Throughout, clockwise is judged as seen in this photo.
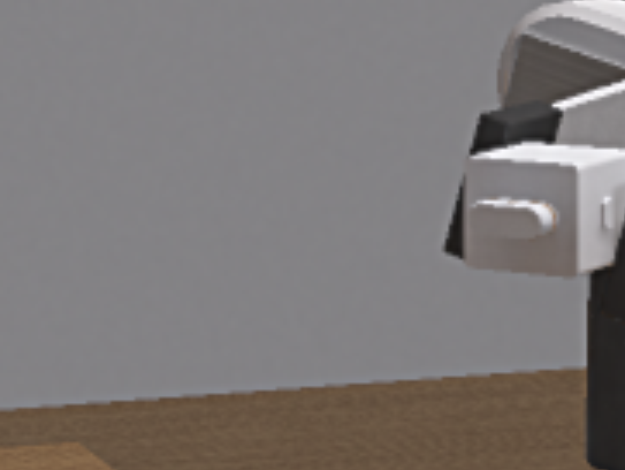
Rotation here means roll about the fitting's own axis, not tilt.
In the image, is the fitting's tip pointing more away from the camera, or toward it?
Toward
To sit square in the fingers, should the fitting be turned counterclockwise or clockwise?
Clockwise
